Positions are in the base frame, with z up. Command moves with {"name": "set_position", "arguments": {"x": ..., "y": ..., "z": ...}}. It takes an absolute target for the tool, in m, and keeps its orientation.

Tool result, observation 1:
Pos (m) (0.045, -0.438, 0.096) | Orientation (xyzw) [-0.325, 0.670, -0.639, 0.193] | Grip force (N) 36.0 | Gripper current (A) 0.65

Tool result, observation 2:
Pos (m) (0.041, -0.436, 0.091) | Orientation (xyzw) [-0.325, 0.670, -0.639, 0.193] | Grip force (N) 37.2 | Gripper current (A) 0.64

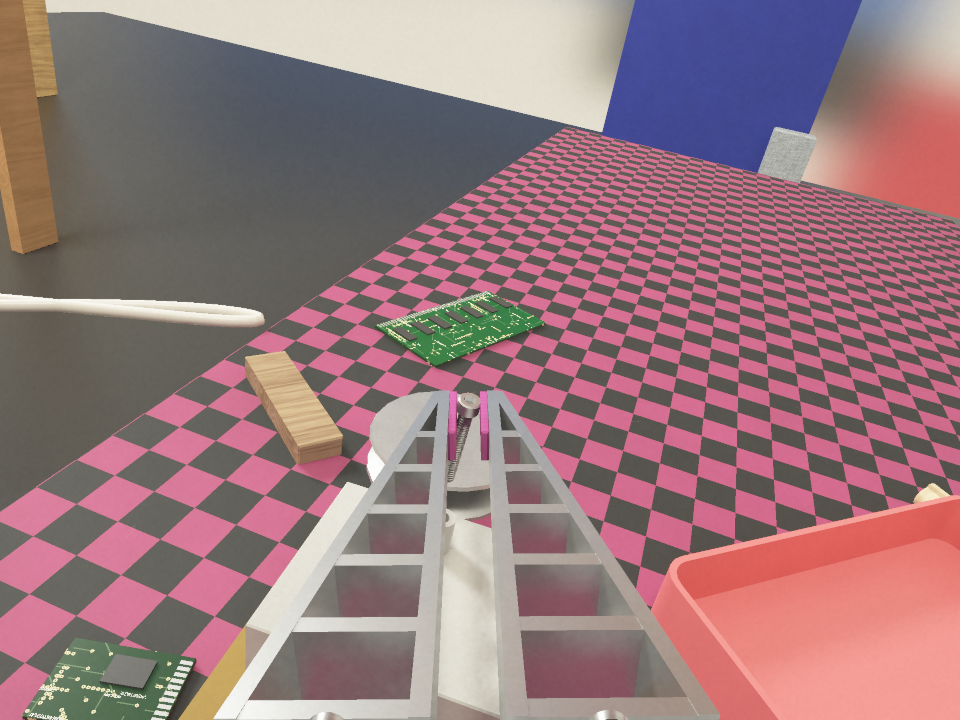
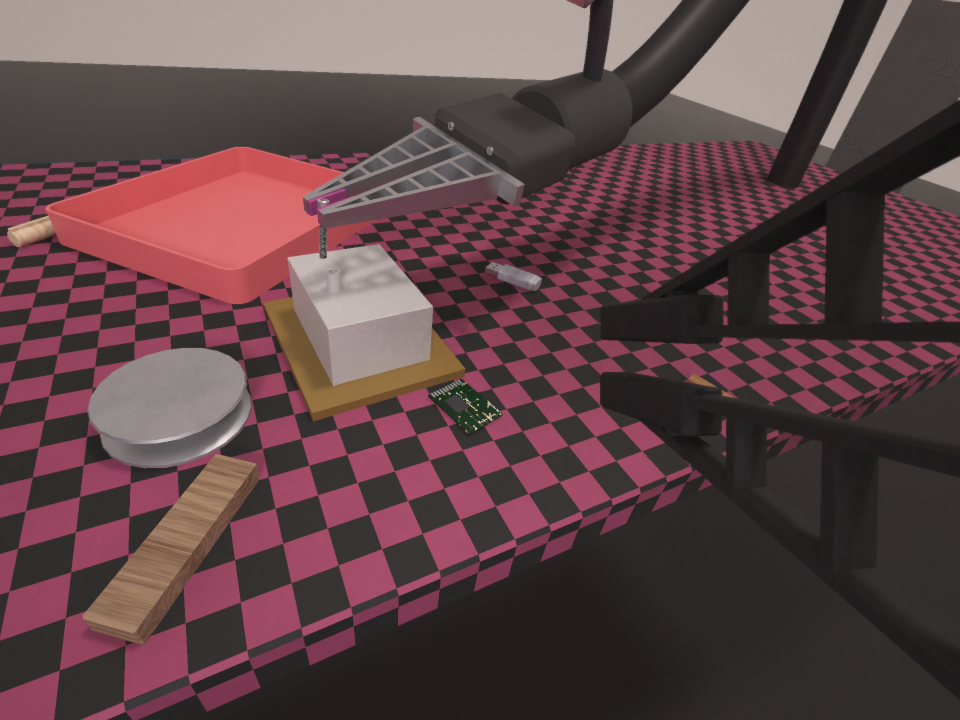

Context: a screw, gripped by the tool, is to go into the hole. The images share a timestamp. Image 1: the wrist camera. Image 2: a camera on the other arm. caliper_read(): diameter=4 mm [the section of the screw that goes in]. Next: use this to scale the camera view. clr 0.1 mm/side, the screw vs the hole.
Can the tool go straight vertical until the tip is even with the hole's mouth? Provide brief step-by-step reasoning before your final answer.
Now at (0.041, -0.436, 0.091)
Move by (0.000, 0.000, -0.010)
x: 0.041 + 0.000 = 0.041
y: -0.436 + 0.000 = -0.436
z: 0.091 - 0.010 = 0.081
Answer: {"name": "set_position", "arguments": {"x": 0.041, "y": -0.436, "z": 0.081}}
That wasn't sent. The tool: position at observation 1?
(0.045, -0.438, 0.096)
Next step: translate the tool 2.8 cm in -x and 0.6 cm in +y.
{"name": "set_position", "arguments": {"x": 0.013, "y": -0.430, "z": 0.091}}
